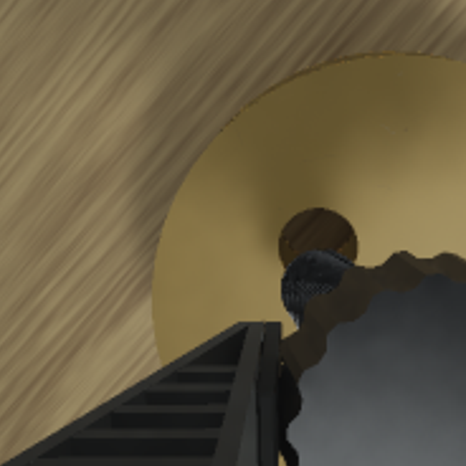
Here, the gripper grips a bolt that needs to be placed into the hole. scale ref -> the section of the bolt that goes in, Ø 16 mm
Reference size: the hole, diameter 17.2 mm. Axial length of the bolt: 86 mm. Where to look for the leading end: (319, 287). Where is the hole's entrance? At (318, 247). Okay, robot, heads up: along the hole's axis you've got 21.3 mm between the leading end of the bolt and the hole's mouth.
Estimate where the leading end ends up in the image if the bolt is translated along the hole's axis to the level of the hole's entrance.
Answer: (318, 263)

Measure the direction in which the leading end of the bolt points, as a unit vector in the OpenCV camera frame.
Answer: [-0.18, -0.25, 0.95]

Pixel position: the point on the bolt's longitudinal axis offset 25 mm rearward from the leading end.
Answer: (344, 315)

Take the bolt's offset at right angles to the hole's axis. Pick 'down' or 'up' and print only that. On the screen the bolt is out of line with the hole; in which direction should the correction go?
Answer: up

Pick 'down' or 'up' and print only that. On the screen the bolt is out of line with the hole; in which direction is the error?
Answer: down

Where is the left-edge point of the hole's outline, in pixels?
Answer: (278, 247)

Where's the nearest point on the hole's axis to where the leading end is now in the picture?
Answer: (319, 270)

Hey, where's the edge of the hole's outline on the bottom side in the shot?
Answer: (318, 286)

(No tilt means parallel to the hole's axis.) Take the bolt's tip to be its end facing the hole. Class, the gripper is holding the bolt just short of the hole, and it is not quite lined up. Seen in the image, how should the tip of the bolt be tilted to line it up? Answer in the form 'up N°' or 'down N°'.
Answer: up 2.3°

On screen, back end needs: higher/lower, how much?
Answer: Lower, 2.3°

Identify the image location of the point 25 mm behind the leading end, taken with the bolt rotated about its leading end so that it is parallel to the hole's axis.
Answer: (320, 322)

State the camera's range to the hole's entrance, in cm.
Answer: 22.7 cm

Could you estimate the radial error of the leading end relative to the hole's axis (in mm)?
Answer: 3.3
